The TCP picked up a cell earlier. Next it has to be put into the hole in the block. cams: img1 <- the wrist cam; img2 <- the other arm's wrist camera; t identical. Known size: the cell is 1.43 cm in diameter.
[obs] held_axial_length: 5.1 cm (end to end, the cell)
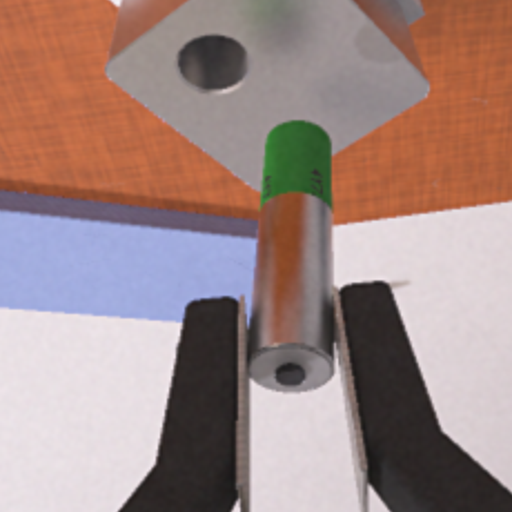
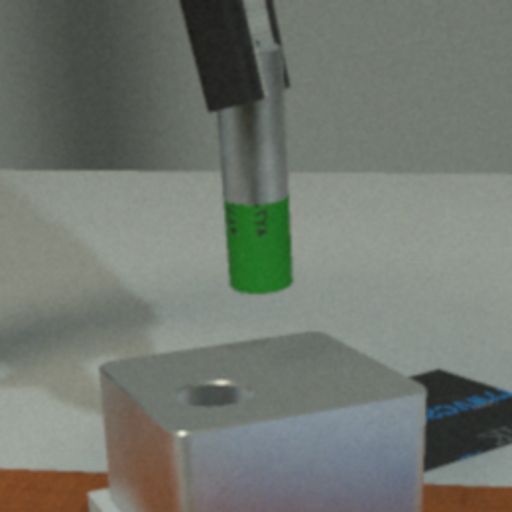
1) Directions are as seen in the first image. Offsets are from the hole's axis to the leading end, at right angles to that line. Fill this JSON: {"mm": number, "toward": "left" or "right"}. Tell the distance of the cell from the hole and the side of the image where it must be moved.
{"mm": 18.2, "toward": "left"}
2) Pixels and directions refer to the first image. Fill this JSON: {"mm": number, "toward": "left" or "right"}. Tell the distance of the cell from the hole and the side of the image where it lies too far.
{"mm": 18.2, "toward": "right"}
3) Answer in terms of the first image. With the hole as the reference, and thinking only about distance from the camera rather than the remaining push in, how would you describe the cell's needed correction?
Closer to the camera
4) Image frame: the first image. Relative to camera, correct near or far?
Near
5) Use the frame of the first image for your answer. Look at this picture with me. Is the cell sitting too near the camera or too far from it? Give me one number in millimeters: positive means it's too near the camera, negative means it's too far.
-6.7 mm
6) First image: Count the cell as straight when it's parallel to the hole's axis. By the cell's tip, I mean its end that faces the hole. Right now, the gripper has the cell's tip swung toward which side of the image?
Right
